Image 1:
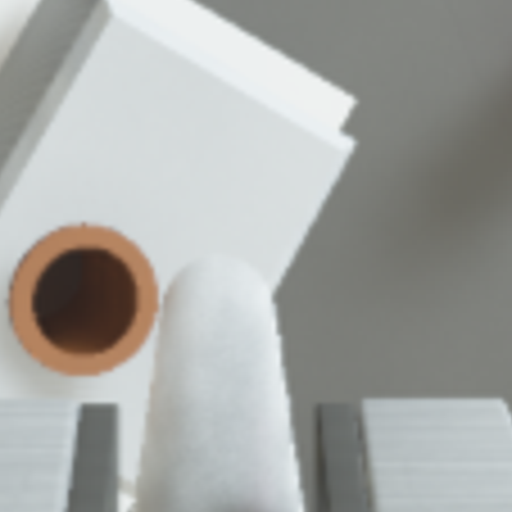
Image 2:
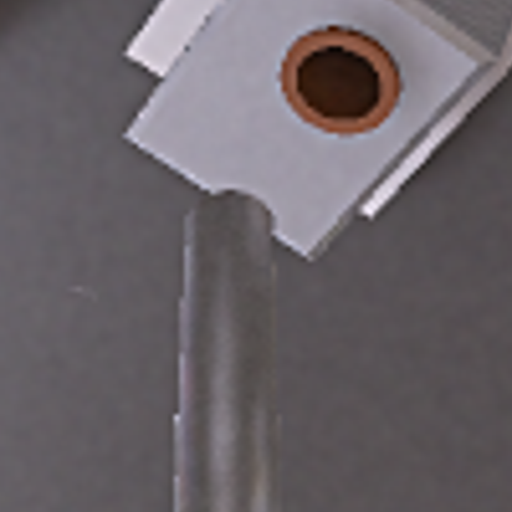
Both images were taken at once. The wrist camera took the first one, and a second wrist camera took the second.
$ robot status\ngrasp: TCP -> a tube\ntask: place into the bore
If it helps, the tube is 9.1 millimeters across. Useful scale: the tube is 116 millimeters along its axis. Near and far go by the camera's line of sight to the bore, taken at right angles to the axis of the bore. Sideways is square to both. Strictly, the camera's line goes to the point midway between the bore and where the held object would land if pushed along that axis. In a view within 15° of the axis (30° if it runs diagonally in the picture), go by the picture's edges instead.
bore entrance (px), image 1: (85, 301)
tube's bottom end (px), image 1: (217, 312)
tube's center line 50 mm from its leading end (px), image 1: (217, 430)
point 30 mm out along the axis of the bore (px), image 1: (170, 354)
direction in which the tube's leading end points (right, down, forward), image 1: [0.00, 0.01, 1.00]
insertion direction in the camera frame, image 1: [-0.27, 0.00, 0.96]
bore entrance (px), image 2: (338, 84)
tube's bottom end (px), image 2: (230, 225)
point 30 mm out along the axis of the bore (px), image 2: (268, 217)
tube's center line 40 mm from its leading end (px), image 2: (227, 479)
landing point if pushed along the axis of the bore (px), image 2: (299, 100)
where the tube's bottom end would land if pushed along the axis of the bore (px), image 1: (132, 266)
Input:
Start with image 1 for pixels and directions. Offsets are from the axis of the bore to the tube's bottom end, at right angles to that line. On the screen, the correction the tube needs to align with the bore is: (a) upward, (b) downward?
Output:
(b) downward
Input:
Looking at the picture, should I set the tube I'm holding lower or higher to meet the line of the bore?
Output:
lower
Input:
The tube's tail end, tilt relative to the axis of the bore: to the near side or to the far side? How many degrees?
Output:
near side, 14°
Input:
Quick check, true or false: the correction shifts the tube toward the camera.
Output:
True
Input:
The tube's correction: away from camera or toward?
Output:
Toward the camera.
